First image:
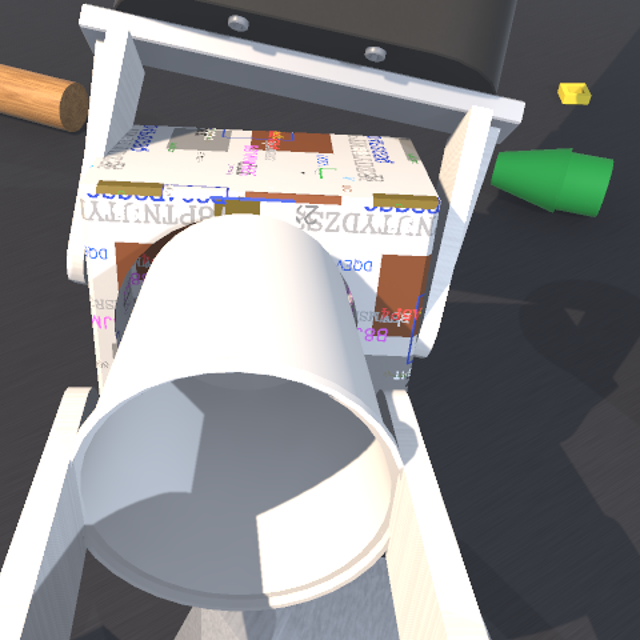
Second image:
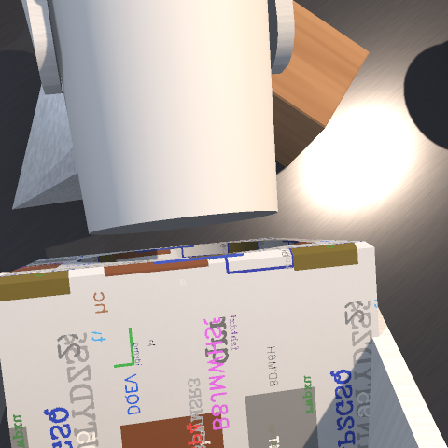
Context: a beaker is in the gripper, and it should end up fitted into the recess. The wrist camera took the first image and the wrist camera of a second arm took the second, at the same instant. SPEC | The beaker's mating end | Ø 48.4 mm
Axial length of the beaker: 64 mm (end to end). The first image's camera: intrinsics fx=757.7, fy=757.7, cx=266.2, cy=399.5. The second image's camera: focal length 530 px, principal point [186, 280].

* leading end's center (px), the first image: [244, 309]
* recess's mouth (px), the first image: [236, 333]
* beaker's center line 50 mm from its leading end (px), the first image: [238, 450]
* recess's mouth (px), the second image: [187, 250]
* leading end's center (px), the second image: [183, 223]
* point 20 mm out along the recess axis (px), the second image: [181, 178]
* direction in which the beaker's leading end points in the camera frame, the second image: [0.11, 0.99, 0.05]
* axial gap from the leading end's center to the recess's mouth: 0.0075 m
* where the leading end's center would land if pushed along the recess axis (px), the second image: [185, 252]
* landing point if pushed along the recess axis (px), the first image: [245, 295]
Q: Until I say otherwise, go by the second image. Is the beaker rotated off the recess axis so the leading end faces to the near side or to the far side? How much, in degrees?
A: near side, 3 degrees
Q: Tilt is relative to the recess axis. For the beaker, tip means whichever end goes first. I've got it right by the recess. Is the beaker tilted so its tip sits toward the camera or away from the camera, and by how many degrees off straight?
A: Tip toward the camera, 3°
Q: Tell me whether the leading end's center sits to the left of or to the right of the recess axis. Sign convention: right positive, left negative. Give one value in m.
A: -0.0006
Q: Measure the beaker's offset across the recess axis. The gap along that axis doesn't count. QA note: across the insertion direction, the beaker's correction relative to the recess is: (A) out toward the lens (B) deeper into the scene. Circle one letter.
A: B
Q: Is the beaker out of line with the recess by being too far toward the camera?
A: Yes
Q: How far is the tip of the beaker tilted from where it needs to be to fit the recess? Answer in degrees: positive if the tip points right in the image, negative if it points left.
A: +2°
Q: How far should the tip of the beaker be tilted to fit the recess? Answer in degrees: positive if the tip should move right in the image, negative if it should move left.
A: -2°
